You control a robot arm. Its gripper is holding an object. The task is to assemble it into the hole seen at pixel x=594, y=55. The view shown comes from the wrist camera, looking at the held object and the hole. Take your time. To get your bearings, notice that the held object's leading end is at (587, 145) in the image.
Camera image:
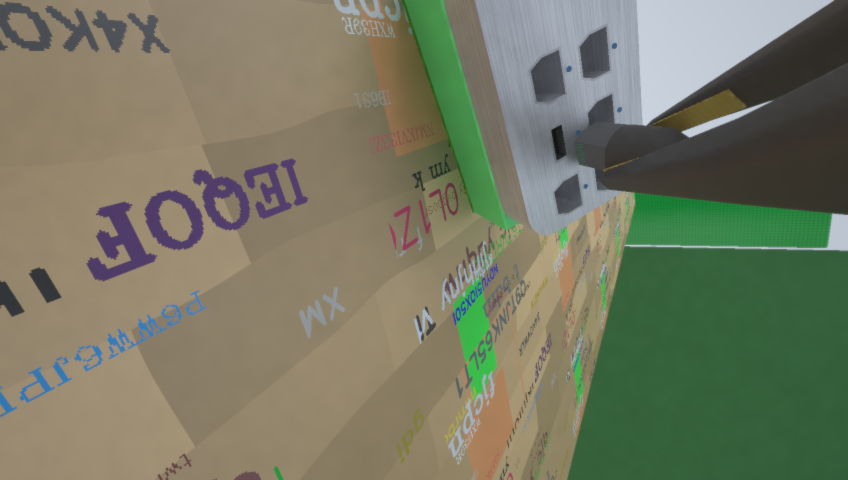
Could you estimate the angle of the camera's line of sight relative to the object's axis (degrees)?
47.8
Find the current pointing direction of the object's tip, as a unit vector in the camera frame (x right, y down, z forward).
[-0.38, -0.34, 0.86]
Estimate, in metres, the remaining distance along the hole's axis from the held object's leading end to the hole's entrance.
0.001 m
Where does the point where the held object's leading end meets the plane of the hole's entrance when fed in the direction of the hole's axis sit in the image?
(585, 145)
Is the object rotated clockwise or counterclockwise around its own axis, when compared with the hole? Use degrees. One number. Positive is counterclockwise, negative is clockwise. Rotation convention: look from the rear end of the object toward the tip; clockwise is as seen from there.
3.5
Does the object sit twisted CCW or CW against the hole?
It sits twisted 3.5° CCW.
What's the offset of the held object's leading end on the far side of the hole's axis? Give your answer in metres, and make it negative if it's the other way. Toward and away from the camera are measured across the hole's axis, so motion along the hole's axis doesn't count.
0.004
